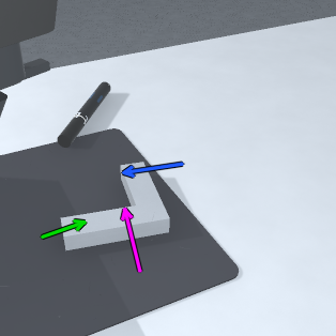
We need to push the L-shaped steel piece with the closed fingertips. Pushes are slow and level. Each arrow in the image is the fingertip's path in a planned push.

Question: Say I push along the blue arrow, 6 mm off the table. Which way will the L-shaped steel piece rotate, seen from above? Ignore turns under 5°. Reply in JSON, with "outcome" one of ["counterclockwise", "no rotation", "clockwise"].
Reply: {"outcome": "counterclockwise"}
